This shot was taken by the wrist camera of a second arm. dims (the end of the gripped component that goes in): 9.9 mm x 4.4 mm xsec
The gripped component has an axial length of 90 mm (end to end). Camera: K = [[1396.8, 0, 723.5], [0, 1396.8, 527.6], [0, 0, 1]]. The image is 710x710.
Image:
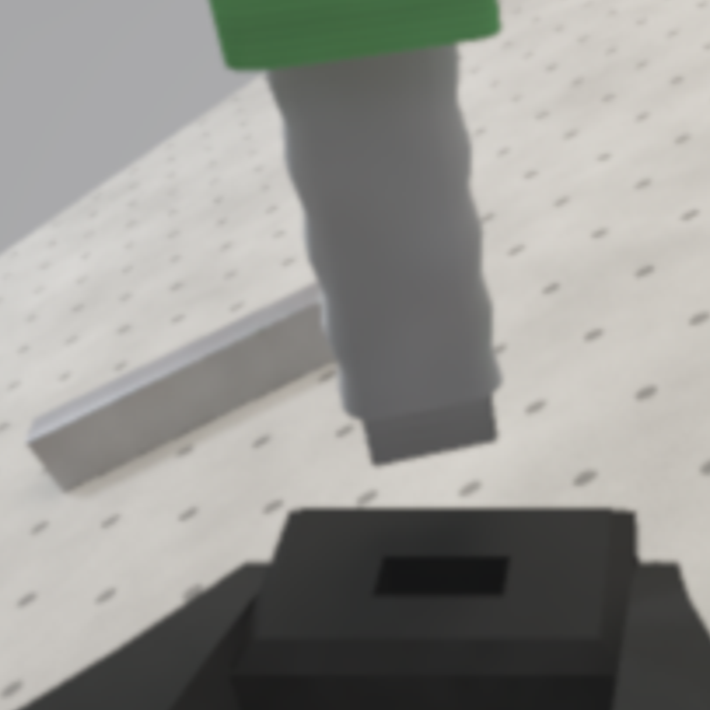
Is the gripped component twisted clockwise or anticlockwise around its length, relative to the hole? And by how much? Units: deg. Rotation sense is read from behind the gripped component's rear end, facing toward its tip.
19° anticlockwise

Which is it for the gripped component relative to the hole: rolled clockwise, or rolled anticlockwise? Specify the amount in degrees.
19° anticlockwise

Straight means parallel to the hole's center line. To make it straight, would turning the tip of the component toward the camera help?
Yes

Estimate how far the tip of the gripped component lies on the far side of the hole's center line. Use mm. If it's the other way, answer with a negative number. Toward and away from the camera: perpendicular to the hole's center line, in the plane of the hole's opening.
8.1

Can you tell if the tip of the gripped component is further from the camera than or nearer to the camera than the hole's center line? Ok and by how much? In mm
8.1 mm further

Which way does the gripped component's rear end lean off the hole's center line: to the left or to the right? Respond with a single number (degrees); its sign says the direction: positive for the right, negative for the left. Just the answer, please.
-1
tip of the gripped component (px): x=431, y=438
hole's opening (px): x=442, y=576
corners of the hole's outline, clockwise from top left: x=382, y=556, x=510, y=556, x=503, y=597, x=371, y=597
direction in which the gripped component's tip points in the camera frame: [0.00, 0.74, 0.67]
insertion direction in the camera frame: [0.00, 0.76, 0.65]
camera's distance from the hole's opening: 11.1 cm
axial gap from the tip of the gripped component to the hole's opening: 7.3 mm
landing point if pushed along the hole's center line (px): x=443, y=510
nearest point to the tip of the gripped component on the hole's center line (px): x=429, y=504
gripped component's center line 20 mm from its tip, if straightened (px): x=391, y=208
